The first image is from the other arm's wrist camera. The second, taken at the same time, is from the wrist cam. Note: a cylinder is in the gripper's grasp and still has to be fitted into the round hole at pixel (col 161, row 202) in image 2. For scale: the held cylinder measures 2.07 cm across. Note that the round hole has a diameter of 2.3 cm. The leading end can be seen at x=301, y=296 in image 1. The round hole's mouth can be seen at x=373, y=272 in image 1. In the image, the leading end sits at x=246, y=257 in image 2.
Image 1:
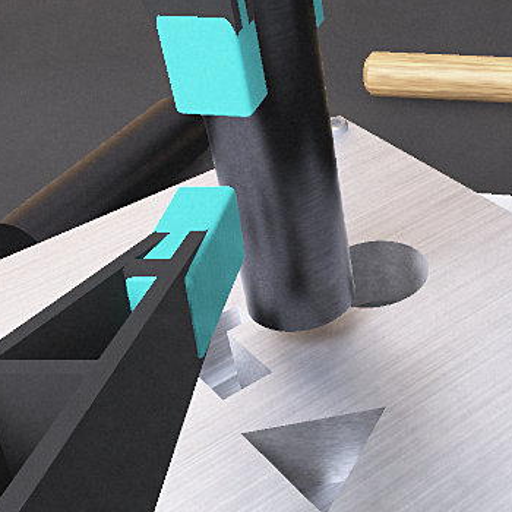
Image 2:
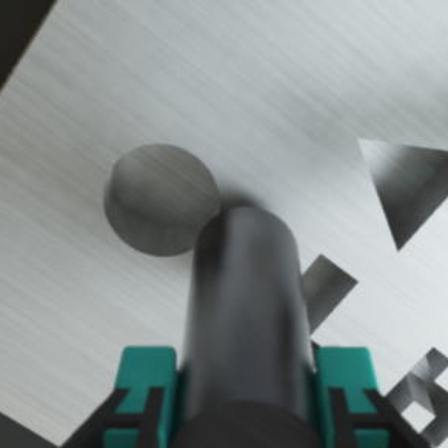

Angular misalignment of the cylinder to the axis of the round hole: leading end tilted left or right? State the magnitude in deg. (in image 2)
0.0°

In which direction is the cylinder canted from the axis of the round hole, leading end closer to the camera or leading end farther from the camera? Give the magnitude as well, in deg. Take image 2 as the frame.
0.0°

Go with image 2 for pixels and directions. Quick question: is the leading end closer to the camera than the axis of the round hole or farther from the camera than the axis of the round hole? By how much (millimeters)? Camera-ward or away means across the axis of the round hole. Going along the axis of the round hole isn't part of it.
7.0 mm farther

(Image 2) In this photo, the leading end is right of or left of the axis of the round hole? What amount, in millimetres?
17.7 mm right

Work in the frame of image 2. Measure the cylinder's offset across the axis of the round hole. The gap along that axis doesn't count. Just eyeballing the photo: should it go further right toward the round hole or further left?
It should go further left.
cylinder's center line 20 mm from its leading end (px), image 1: x=284, y=209
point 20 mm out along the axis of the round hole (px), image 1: x=363, y=190
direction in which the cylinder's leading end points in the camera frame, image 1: [0.03, 0.81, 0.58]
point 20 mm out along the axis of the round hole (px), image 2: x=152, y=238
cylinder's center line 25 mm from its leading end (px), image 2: x=246, y=312
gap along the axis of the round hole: 5.9 mm
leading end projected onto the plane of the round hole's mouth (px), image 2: x=246, y=246
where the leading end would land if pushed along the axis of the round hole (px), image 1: x=305, y=320

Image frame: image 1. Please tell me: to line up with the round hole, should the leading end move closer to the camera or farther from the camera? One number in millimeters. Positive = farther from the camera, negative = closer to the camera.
+12.0

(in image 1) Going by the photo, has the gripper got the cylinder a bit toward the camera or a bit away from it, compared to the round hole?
A bit toward the camera, 12.0 mm.
